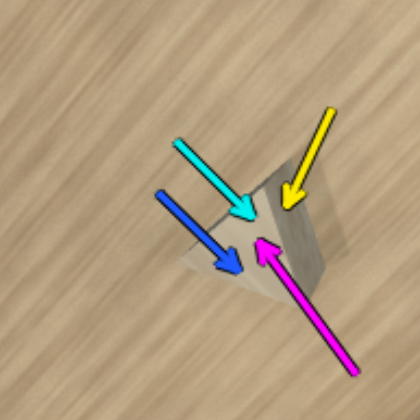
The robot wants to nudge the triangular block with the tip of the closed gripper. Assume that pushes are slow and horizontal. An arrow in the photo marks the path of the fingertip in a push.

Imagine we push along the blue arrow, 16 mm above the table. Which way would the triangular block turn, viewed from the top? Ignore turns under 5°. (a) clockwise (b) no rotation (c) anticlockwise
c
